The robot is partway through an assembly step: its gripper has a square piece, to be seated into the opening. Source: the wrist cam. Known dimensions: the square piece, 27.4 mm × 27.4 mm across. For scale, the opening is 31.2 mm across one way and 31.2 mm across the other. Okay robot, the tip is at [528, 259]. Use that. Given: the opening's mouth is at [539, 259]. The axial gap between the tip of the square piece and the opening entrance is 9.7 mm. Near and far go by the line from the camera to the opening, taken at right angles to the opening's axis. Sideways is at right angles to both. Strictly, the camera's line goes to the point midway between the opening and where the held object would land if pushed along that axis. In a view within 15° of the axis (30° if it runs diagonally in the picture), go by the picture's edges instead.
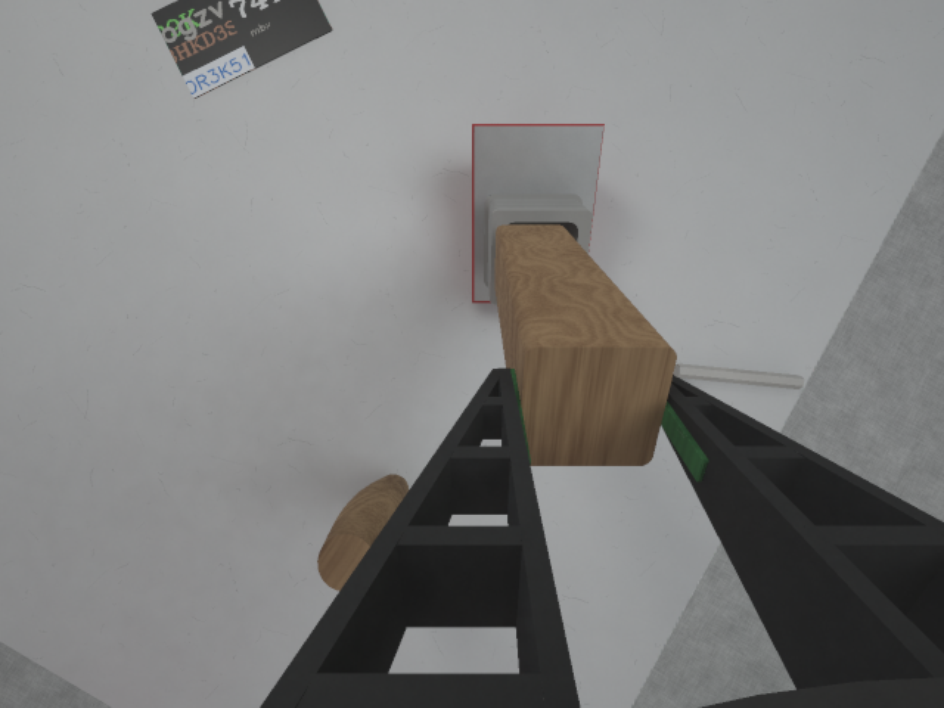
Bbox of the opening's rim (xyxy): [501, 222, 579, 294]
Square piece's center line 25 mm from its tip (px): [536, 278]
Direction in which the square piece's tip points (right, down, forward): [0.00, -0.46, 0.89]
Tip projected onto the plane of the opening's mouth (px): [526, 253]
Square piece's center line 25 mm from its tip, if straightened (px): [536, 278]

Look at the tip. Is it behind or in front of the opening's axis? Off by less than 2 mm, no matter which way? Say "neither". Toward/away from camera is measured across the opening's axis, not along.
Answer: In front

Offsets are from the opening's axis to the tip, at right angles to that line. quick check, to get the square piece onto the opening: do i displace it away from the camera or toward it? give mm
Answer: away from the camera, 5 mm

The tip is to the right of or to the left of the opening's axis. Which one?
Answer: Left

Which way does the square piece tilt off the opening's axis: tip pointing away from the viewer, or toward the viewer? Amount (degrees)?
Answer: 0.0°
